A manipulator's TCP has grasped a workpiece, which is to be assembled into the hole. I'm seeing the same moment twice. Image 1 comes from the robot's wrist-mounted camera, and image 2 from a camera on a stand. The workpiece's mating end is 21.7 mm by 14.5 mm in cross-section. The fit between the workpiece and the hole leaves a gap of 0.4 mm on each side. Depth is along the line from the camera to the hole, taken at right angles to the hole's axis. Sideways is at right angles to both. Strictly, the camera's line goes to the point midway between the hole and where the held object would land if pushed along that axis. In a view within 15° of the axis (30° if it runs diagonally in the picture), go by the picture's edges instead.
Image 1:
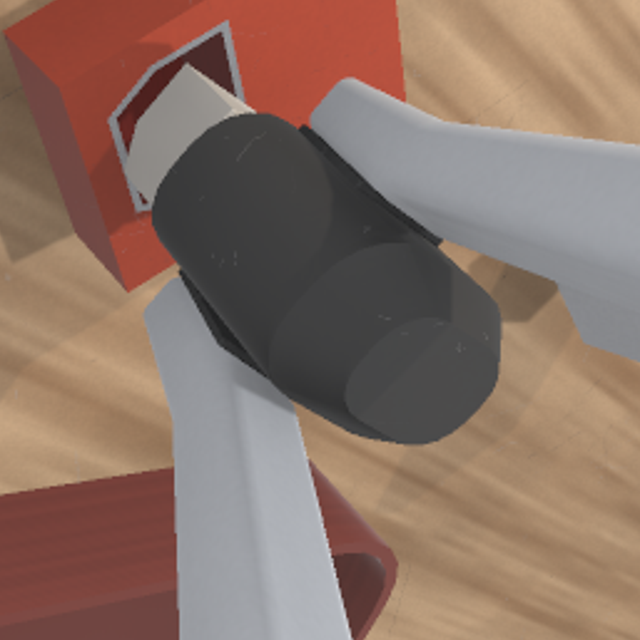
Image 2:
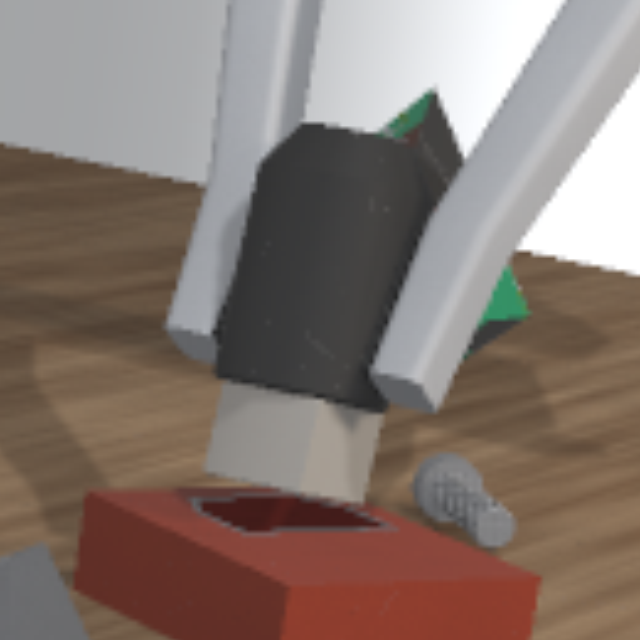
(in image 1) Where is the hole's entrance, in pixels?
[183, 130]
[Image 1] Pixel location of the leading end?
[206, 152]
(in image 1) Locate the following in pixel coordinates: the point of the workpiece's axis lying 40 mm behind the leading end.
[394, 352]
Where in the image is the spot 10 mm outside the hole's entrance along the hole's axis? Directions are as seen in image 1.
[233, 176]
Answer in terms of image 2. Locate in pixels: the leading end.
[278, 488]
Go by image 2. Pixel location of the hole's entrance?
[282, 513]
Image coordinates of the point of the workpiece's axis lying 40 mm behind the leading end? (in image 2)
[349, 173]
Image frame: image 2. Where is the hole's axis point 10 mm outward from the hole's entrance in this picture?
[294, 436]
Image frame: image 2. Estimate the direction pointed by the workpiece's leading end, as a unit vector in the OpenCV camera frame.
[-0.21, 0.97, 0.12]
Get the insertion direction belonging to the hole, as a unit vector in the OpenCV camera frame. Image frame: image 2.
[-0.11, 0.95, 0.30]
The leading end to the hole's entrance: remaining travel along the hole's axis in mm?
3.5 mm
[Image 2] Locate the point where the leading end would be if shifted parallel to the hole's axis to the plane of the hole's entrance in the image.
[274, 515]
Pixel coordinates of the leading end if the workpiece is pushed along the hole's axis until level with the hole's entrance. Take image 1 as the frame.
[189, 136]
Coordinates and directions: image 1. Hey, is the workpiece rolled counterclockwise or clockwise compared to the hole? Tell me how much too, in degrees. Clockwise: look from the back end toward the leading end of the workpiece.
Counterclockwise, 29 degrees
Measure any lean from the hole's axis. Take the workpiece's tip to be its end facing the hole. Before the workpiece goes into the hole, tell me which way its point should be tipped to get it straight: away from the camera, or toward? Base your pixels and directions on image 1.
Toward
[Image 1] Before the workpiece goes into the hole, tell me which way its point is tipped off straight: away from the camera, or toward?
Away
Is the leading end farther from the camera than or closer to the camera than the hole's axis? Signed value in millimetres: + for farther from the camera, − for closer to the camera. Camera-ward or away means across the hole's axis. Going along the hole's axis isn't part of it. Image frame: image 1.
+1.7
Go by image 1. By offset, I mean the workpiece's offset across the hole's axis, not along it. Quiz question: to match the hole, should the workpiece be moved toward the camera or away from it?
Toward it
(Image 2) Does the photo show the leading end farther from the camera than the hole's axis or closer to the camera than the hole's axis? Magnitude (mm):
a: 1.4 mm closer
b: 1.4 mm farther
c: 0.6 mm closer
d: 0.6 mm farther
a
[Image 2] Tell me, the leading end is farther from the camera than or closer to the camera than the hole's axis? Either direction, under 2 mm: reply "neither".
neither
